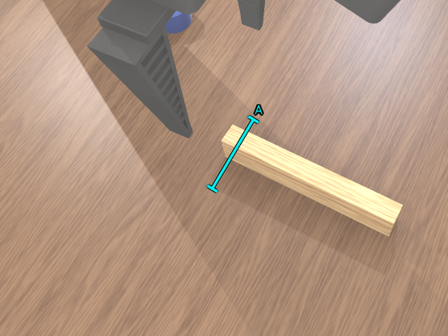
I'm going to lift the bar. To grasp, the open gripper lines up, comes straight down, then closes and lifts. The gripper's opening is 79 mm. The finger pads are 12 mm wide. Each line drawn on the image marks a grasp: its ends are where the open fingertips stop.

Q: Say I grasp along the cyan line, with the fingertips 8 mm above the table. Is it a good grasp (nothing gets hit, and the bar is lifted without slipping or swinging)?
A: Yes
